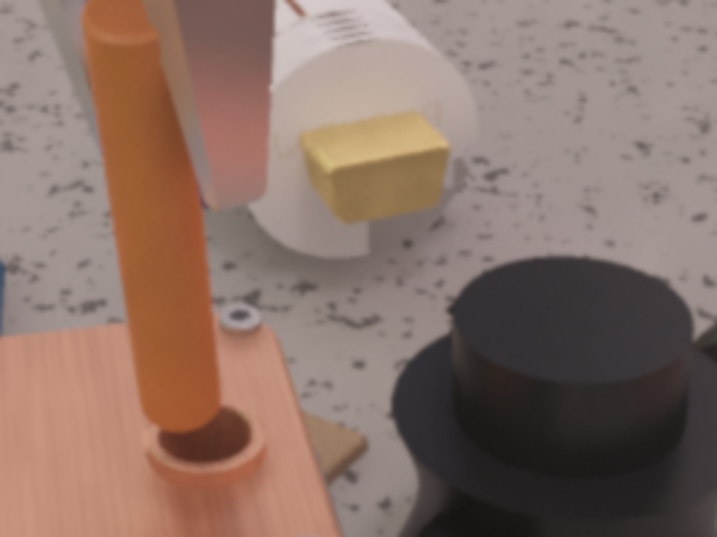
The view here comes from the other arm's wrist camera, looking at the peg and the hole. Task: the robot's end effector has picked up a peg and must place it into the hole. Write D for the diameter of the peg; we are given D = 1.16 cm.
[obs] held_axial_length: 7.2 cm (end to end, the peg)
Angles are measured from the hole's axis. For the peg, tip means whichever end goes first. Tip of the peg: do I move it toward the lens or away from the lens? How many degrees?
Toward the lens, 16°
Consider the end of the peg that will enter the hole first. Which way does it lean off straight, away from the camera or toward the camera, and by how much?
Away from the camera, 16°
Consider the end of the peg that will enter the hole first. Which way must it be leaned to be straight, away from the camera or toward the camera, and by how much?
Toward the camera, 16°
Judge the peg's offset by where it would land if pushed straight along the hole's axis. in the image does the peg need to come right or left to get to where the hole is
right
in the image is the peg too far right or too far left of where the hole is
too far left
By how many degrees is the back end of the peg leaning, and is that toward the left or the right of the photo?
2°, toward the left.
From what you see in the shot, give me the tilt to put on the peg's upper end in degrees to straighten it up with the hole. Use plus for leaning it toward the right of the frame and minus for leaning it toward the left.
2°
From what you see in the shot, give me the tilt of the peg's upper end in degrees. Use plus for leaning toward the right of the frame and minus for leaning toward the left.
-2°
